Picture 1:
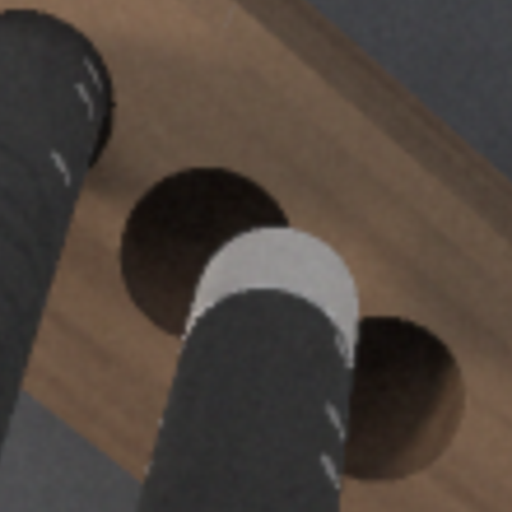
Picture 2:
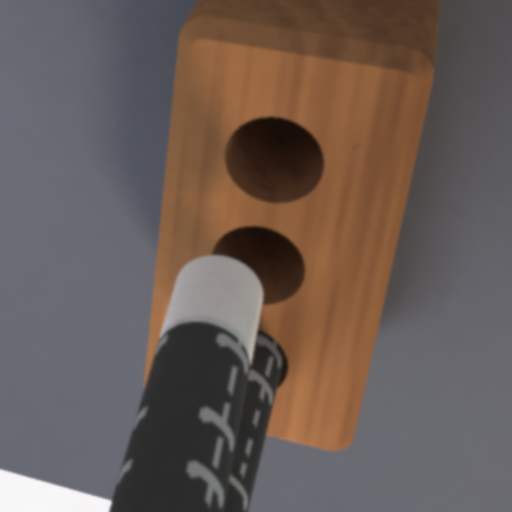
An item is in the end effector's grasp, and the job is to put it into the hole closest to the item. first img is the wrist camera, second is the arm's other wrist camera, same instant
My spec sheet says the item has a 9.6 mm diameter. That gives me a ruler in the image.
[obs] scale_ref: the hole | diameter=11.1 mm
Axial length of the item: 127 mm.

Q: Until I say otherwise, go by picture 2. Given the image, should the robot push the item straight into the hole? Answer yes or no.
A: No. Swing the item's back end 3° to the left, pivoting on its leading end. Move the item 3 mm to the right and 3 mm away from the viewer. Then slide it straight in.

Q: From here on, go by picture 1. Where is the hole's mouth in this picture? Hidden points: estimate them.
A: (207, 256)

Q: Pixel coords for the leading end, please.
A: (277, 303)

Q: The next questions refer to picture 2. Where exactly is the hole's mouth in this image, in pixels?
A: (257, 265)

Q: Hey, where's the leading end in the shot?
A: (220, 285)

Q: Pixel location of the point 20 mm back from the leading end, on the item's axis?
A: (191, 407)

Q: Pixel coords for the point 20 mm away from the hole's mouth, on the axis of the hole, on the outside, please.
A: (226, 369)

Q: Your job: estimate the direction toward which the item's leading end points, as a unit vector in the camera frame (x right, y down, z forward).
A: [0.29, -0.48, 0.83]

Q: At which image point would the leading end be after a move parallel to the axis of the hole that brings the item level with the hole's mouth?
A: (237, 236)

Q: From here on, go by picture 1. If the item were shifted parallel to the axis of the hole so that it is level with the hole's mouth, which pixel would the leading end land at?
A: (278, 256)
